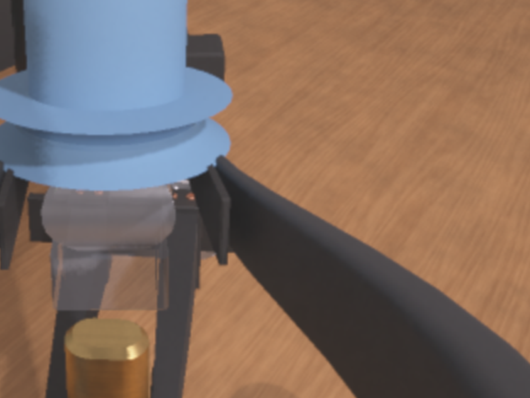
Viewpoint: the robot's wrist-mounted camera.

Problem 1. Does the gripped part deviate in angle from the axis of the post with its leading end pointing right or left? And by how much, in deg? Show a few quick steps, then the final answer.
Leading end at [110, 284]
50 mm back along its center line: [106, 94]
If it were straight, that would be at [106, 94]
The difference has a component of 0.0 px right
At about 4.42 px/mm, that's 0.0 / 4.42 = 0.0 mm
Its rear end leans asin(0.0 / 50) = 0° that way
Answer: 0°
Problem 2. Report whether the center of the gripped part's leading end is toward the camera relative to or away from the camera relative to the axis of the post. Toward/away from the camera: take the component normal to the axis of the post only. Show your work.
Leading end at [110, 284], post at [106, 332]
Gap along the axis ≈ 17.6 mm
Pushed straight on, it lands at [111, 343]
Its miss has a component of 11.3 px toward the camera
Scale that way ≈ 2.67 px/mm
Offset = 11.3 / 2.67 = 4.2 mm
Answer: toward
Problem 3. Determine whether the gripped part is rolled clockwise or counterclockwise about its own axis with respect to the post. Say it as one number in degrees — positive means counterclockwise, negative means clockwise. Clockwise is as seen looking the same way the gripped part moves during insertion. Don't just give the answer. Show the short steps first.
Across its leading end, its midline runs from [55, 284] to [165, 284]
Matched to the post, that would run from [55, 283] to [165, 286]
So it's rolled about 3° counterclockwise
Answer: 3
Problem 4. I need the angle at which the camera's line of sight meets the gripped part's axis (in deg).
55
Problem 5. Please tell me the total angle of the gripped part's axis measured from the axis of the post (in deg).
0
